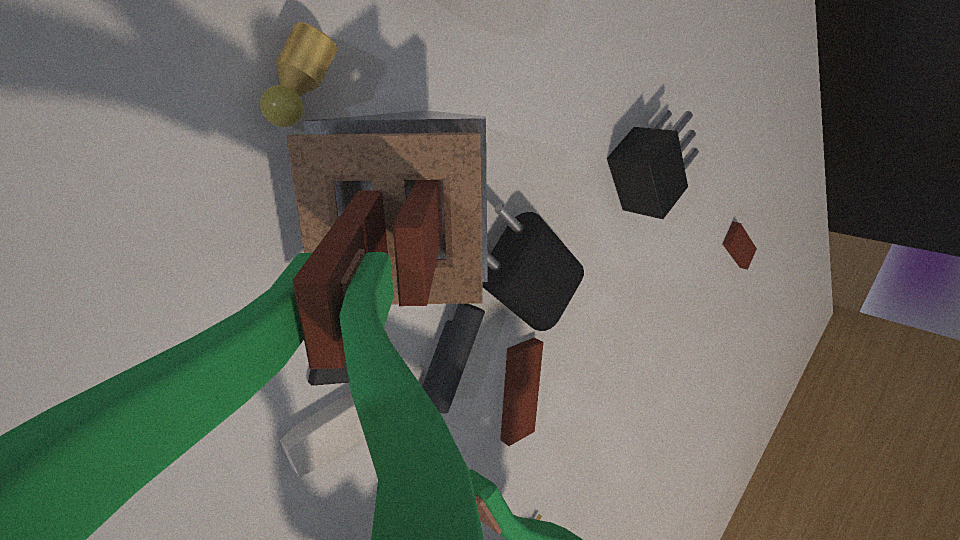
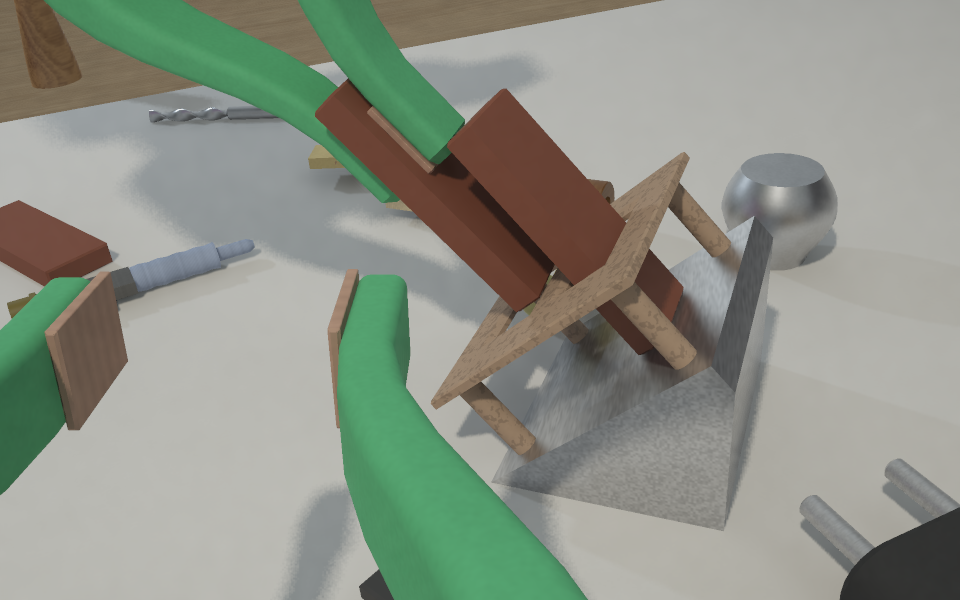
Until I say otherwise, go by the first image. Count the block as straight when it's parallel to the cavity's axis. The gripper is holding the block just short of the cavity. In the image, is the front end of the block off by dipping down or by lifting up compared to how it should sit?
up
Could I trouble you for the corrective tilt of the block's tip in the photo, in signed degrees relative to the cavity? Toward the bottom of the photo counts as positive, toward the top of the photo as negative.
+4°
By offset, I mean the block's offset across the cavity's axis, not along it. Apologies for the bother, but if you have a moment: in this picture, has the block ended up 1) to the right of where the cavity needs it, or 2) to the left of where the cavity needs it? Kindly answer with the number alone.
1
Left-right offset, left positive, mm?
-5.4 mm
